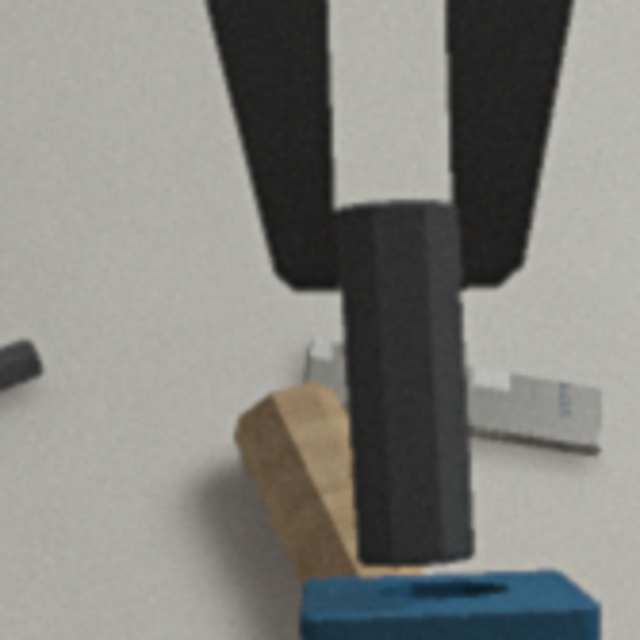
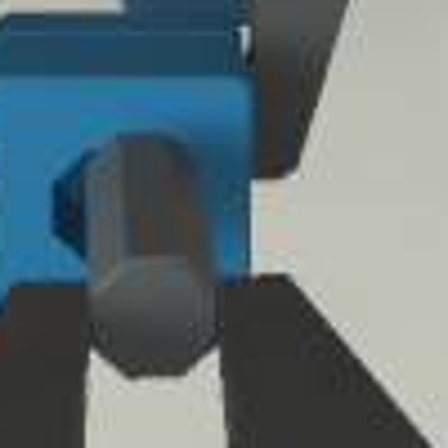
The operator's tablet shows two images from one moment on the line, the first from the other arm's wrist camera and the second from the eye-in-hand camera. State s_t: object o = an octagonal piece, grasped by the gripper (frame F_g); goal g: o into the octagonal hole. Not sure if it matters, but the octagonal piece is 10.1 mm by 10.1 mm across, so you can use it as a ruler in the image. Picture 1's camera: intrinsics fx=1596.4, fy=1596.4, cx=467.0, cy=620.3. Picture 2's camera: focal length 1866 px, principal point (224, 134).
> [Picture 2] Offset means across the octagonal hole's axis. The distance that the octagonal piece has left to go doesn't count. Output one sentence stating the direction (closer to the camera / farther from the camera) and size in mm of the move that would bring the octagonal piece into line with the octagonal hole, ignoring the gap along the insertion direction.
Move it 3.7 mm farther from the camera.
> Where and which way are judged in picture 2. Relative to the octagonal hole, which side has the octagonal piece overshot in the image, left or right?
Right
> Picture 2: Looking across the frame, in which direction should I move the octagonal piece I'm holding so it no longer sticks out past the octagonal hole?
To the left.
